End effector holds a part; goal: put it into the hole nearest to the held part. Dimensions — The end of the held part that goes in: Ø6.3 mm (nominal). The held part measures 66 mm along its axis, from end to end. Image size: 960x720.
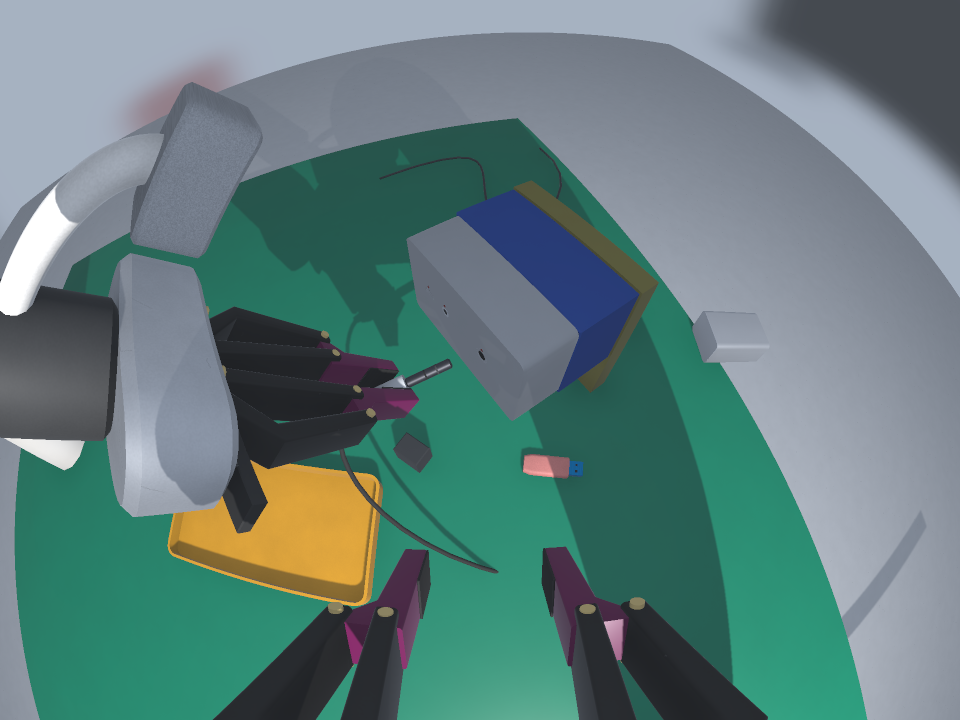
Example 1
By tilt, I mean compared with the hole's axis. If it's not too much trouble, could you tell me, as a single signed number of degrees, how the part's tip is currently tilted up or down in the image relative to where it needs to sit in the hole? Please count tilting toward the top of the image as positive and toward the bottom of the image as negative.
-6°
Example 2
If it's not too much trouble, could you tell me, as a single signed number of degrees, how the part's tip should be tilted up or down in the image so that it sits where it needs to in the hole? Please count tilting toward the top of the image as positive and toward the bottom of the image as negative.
+6°
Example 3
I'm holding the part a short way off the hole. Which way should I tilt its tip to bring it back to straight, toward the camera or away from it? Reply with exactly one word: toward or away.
away
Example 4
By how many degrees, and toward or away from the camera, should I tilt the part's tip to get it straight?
16 degrees, away from the camera.
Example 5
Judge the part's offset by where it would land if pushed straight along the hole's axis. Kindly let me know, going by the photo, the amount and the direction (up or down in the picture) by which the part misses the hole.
Up, 6 mm
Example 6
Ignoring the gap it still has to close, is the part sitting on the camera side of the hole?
Yes
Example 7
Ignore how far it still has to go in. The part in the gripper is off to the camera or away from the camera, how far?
To the camera, 8 mm.
